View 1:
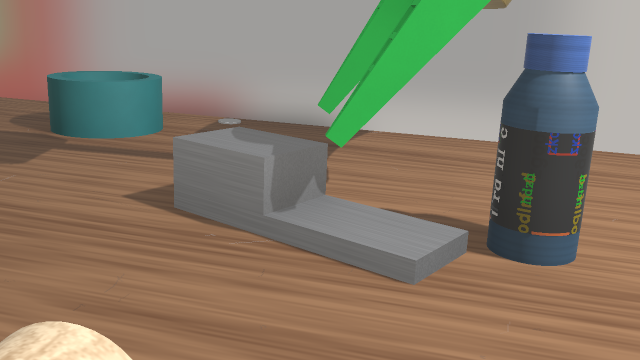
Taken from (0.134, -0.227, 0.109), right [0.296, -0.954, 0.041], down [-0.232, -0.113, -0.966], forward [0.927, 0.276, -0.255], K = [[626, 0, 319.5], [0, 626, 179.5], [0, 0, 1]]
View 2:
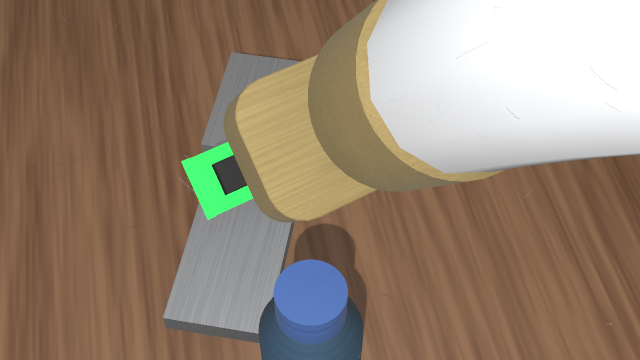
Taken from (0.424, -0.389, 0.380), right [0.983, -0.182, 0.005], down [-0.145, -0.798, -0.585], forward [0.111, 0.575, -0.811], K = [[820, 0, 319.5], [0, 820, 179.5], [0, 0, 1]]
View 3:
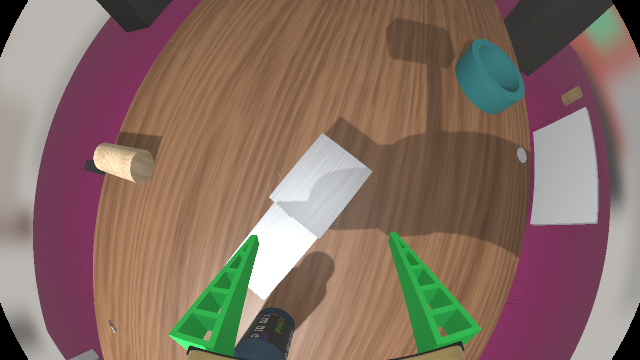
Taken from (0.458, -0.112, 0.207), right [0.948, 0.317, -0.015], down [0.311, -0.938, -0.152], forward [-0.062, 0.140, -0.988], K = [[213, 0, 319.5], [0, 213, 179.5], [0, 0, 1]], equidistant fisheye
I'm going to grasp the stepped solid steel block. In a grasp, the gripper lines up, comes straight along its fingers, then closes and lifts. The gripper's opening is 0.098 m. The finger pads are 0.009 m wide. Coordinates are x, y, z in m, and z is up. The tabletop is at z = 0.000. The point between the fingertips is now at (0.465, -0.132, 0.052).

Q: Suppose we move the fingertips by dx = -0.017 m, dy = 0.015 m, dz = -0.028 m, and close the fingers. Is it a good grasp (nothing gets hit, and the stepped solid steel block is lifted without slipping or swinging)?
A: No.

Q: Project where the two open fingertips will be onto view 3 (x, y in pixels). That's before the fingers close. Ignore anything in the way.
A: (255, 212) and (367, 211)

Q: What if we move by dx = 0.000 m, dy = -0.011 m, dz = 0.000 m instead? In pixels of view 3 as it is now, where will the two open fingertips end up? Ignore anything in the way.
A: (254, 252) and (384, 250)

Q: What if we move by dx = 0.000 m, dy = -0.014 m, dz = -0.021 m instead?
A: (260, 251) and (376, 250)
